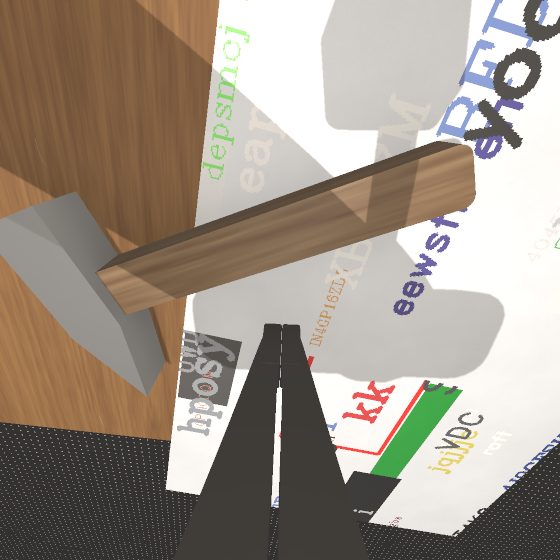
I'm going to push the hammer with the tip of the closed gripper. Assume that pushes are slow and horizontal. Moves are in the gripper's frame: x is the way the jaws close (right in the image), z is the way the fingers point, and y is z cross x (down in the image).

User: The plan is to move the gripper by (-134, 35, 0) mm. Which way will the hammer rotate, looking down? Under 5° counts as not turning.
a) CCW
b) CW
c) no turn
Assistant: b

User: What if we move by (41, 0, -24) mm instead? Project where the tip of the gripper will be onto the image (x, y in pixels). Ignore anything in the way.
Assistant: (362, 369)

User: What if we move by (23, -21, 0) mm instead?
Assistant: (324, 306)
